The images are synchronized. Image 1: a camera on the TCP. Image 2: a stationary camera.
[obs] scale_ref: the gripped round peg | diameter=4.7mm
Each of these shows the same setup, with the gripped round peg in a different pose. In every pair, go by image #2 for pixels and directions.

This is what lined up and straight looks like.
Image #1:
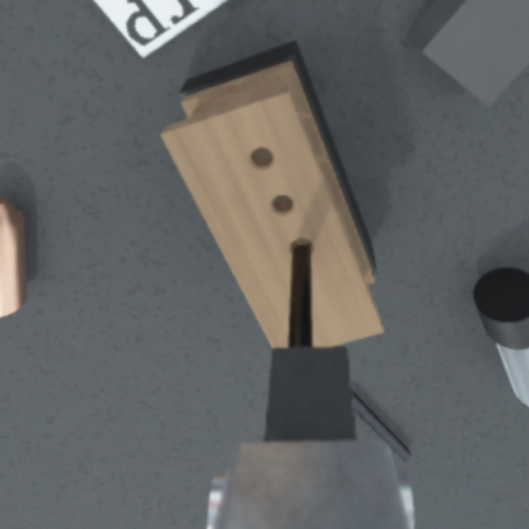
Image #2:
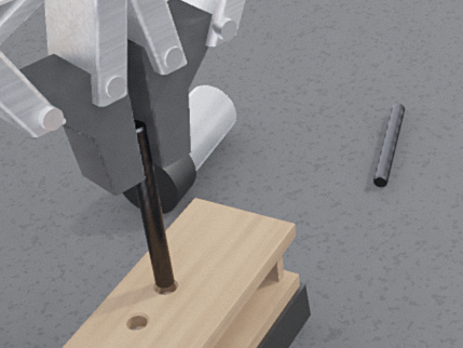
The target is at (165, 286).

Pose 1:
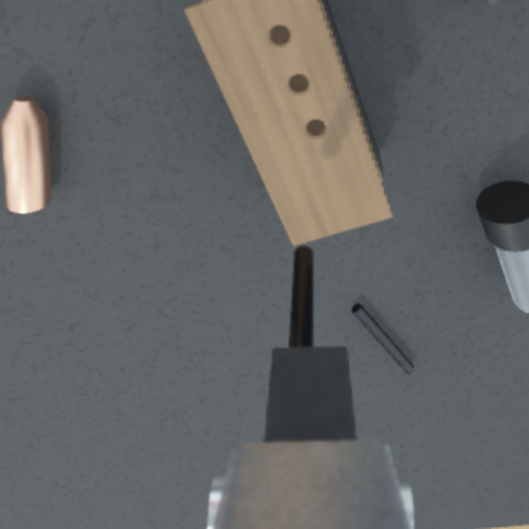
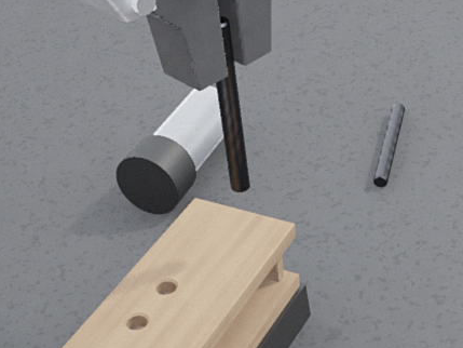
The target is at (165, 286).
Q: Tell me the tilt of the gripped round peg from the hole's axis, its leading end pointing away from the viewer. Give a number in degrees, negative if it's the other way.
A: 2
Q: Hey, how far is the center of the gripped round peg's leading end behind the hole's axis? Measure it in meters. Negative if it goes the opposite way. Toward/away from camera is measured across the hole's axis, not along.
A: 0.0114
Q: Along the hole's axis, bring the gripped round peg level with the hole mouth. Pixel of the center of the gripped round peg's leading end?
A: (247, 244)
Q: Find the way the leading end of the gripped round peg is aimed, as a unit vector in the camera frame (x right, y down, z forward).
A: [0.04, 0.71, 0.70]
